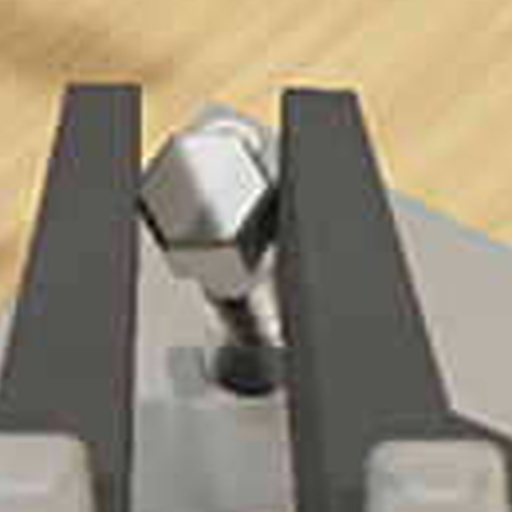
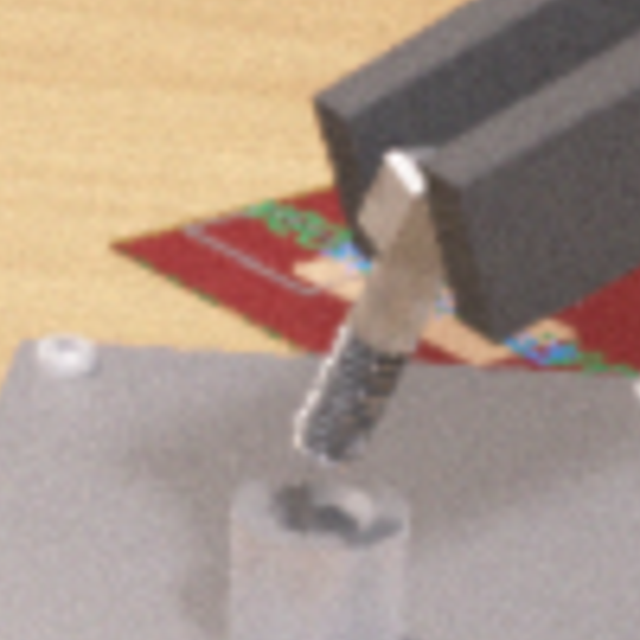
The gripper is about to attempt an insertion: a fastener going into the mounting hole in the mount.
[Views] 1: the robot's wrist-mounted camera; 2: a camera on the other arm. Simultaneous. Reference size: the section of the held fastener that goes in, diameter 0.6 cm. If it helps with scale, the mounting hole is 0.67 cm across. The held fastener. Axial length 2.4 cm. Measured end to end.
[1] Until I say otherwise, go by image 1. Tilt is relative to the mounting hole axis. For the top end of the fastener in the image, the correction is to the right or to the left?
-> right
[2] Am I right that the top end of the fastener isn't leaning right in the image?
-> Yes
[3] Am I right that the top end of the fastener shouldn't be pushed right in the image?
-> No
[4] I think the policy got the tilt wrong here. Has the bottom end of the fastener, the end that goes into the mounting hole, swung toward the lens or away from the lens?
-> away
